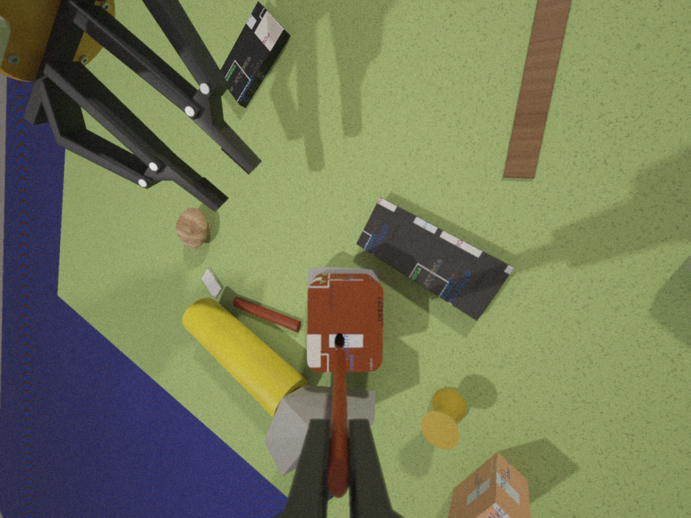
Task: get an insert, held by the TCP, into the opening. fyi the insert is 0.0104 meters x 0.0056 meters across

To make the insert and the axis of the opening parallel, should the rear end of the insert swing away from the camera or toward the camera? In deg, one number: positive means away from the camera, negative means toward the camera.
+1

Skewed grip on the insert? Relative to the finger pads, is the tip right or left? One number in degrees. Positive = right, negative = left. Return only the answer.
0

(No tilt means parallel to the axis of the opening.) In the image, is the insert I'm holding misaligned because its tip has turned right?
Yes

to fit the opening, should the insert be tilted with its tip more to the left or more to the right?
left

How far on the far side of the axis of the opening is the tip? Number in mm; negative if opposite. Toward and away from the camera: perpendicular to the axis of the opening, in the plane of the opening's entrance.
+2.5

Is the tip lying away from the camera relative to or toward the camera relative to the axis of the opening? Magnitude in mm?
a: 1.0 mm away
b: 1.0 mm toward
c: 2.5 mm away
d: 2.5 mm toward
c
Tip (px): (340, 357)
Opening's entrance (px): (339, 342)
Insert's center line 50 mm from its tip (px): (339, 410)
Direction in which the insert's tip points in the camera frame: [-0.01, -0.04, 1.00]
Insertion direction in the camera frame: [-0.04, -0.05, 1.00]
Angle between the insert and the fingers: 0 degrees
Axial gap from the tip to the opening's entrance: 16.0 mm
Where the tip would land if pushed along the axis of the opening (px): (339, 346)
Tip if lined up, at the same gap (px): (340, 352)
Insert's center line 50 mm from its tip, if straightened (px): (343, 411)
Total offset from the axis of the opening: 2.5 mm
